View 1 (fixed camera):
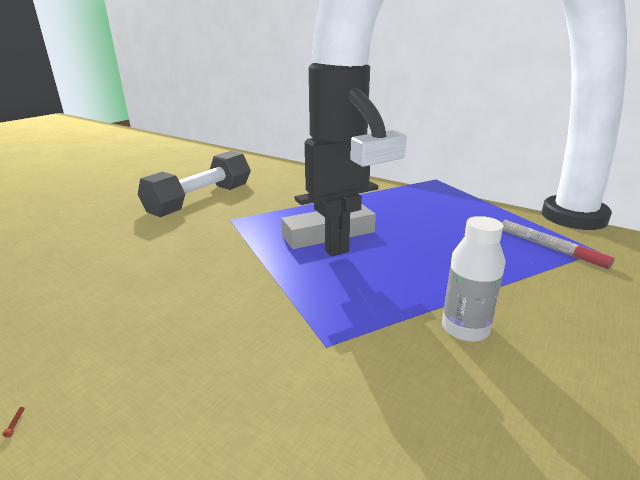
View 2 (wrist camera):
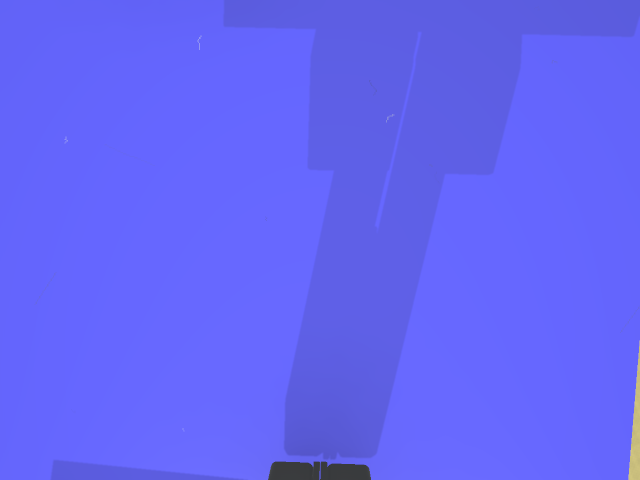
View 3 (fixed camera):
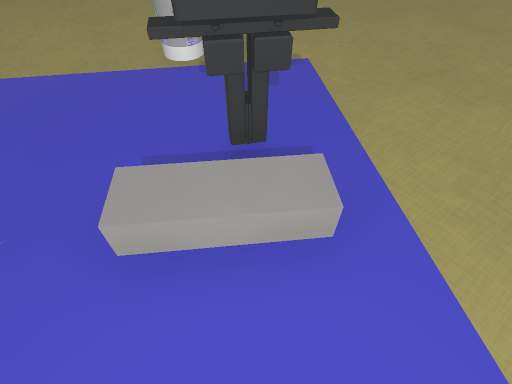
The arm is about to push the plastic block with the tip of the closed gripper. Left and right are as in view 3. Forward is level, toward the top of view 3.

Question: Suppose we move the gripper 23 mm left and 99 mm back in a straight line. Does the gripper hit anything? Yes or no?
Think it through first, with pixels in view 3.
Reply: Path of the gripper's tip: (247, 137) to (200, 253)
Height above the table: 9 mm to 9 mm
After 39 mm, a finger hits the plastic block at (213, 161).
Answer: Yes
